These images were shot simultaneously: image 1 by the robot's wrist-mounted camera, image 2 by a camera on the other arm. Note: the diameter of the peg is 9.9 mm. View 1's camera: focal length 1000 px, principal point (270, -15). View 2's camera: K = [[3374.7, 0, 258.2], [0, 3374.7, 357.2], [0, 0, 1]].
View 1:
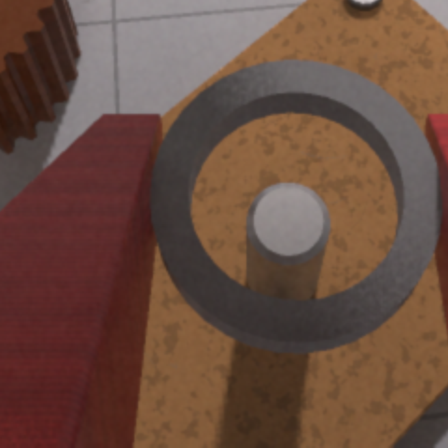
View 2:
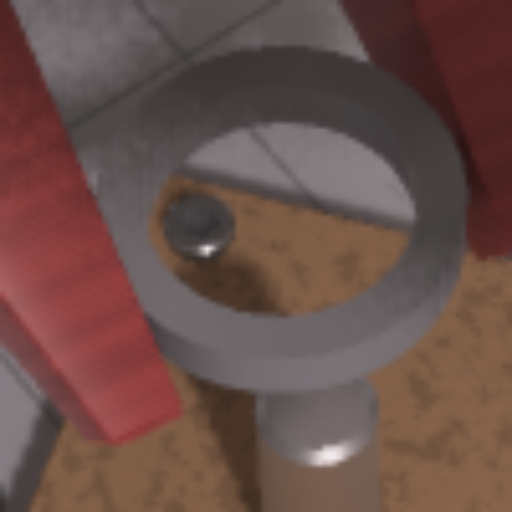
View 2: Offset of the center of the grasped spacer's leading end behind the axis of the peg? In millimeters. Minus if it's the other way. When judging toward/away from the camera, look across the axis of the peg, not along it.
+4.2
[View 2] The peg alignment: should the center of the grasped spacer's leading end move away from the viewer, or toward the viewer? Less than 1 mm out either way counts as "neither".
toward
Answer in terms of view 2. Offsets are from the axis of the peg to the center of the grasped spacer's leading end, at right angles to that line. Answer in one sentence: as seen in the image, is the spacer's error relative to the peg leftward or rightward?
Its error is leftward.
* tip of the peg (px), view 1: (288, 220)
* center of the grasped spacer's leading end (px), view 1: (294, 208)
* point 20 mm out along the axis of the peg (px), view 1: (295, 158)
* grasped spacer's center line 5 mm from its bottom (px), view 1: (296, 191)
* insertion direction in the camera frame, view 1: [-0.02, 0.51, 0.86]
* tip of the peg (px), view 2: (316, 404)
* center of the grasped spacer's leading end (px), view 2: (282, 235)
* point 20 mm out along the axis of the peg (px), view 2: (311, 271)
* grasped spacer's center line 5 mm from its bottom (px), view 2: (280, 199)
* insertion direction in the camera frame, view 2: [0.03, 0.51, 0.86]
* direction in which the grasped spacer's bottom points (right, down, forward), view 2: [0.03, 0.51, 0.86]
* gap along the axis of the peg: 18.5 mm
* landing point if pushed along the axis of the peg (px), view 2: (289, 360)
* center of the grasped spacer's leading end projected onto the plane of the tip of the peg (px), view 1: (288, 260)
